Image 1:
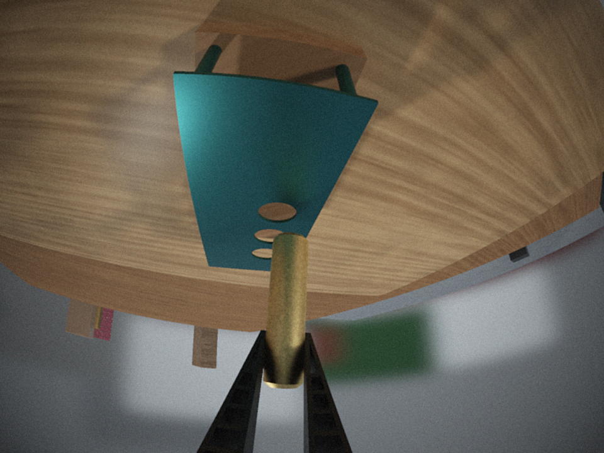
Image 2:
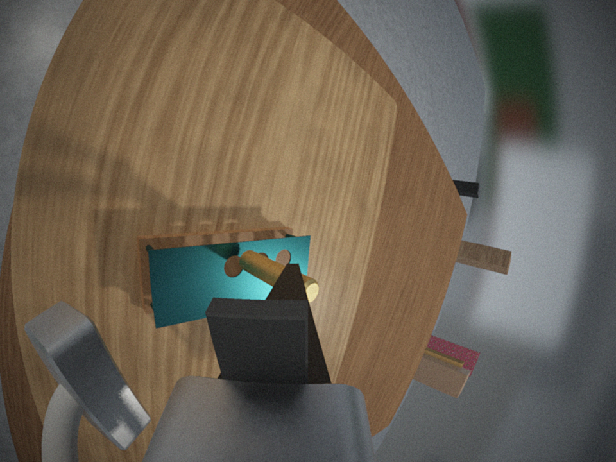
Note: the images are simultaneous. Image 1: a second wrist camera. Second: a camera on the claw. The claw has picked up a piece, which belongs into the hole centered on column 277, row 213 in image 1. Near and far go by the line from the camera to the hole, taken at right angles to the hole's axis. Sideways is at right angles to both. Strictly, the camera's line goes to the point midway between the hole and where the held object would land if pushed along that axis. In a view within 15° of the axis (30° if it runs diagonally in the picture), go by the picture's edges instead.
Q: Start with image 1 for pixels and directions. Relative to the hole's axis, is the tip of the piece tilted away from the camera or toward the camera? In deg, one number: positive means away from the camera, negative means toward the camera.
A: -3
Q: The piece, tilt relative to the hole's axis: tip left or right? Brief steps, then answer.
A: Tip at [291, 237]
50 mm back along its center line: [284, 352]
If it were straight, that would be at [291, 352]
The difference has a component of 7.3 px left
At about 2.55 px/mm, that's 7.3 / 2.55 = 2.9 mm
Its back end leans asin(2.9 / 50) = 3° that way, so its tip points right
So: Right
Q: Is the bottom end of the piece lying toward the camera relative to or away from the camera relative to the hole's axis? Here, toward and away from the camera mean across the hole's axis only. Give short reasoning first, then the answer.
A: Image 1: tip at [291, 237], hole at [277, 213]
Image 2: tip at [246, 259], hole at [234, 266]
Let g be the gap along the axis, d the offset away from image 1's camera, and s the offset to the right in image 1
s ≈ 6.3 mm
In image 1 it looks 10.7 mm out along the axis: 0.85 g + 0.52 d - 0.02 s = 10.7
In image 2 it looks -9.2 mm across the axis (down is positive): -0.68 d - 0.74 s = -9.2
Solving: g = 8.7 mm, d = 6.7 mm
So: Away
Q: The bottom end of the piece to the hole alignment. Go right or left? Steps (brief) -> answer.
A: Tip at [291, 237], hole at [277, 213]
Gap along the axis ≈ 8.5 mm
Pushed straight in, it lands at [291, 221]
Its miss has a component of 13.9 px right
Scale that way ≈ 2.21 px/mm
Offset = 13.9 / 2.21 = 6.3 mm
So: Left
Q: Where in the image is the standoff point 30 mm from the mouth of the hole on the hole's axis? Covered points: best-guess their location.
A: [275, 278]
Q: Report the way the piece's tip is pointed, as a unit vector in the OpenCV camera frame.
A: [0.04, -0.90, 0.44]
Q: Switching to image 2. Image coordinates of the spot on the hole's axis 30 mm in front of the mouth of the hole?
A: [256, 279]
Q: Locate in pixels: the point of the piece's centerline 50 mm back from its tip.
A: [294, 284]
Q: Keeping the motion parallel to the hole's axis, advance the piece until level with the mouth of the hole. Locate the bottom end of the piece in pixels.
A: [240, 256]
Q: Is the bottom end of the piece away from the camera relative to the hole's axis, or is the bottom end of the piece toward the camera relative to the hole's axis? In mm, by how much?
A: Away, 1.0 mm
